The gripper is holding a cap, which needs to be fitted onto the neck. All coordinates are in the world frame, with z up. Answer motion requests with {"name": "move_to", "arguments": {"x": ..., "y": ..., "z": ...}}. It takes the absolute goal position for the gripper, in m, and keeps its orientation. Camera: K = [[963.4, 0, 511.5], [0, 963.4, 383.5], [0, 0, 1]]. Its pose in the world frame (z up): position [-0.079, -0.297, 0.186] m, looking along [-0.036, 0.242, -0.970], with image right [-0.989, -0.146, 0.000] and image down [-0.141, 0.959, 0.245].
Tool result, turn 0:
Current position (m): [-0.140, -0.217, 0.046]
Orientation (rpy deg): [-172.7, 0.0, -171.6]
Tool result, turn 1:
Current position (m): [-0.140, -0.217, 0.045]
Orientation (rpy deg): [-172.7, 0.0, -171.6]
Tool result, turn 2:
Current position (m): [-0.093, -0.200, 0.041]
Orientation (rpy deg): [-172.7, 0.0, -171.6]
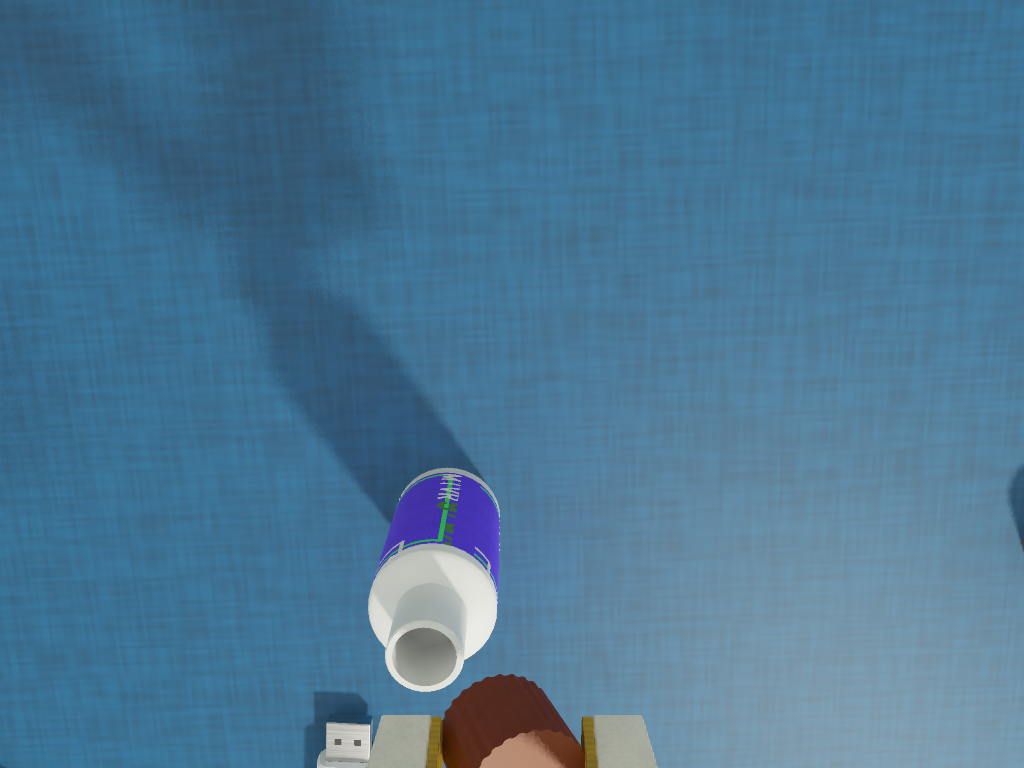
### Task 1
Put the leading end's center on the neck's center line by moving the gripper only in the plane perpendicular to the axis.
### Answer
{"name": "move_to", "arguments": {"x": -0.079, "y": -0.202, "z": 0.041}}
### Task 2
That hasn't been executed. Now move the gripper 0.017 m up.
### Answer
{"name": "move_to", "arguments": {"x": -0.093, "y": -0.200, "z": 0.058}}
